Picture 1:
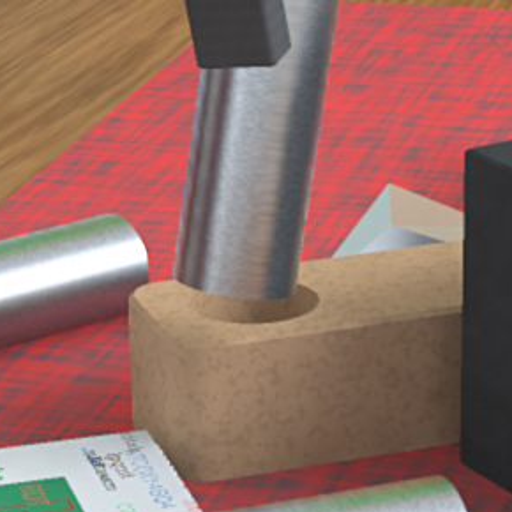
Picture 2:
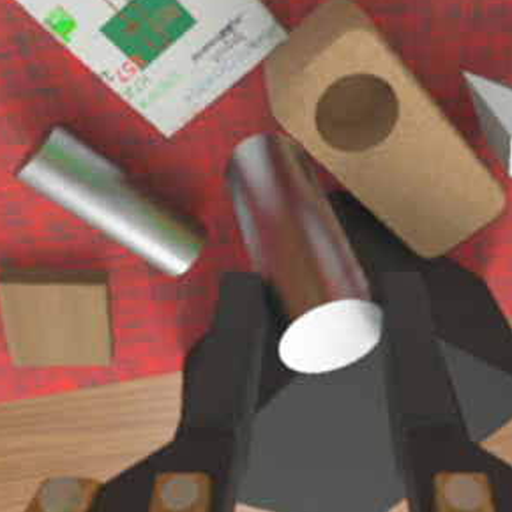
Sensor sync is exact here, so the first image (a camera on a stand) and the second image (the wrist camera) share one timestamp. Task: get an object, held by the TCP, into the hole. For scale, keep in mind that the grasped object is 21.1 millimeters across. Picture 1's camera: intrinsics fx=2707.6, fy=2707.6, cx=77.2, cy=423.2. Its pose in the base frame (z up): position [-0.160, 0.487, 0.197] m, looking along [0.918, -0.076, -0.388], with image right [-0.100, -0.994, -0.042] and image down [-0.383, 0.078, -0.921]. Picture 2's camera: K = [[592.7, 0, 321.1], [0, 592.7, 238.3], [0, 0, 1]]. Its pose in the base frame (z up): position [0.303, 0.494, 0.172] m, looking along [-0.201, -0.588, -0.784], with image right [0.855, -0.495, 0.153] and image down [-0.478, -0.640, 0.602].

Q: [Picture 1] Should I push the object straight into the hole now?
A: Not yet. Tilt the object's tail end 9 degrees left and 6 degrees towards the camera, pivoting on its leading end. Shift the object 3.5 mm right and 27.0 mm away from the camera. Then push it straight in.
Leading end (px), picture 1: (234, 282)
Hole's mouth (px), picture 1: (254, 300)
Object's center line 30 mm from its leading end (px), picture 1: (259, 109)
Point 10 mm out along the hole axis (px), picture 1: (253, 248)
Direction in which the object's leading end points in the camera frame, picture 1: [-0.12, 0.95, 0.30]
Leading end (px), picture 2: (265, 168)
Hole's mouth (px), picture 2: (357, 114)
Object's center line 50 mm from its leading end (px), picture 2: (325, 315)
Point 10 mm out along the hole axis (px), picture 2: (365, 131)
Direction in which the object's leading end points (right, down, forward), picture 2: [-0.30, -0.66, 0.68]
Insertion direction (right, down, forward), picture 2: [-0.15, -0.60, 0.78]
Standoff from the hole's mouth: 13.4 mm
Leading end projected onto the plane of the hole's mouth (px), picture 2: (261, 143)
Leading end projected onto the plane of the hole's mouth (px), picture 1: (235, 355)
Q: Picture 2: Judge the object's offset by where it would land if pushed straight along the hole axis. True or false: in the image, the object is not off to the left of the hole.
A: False
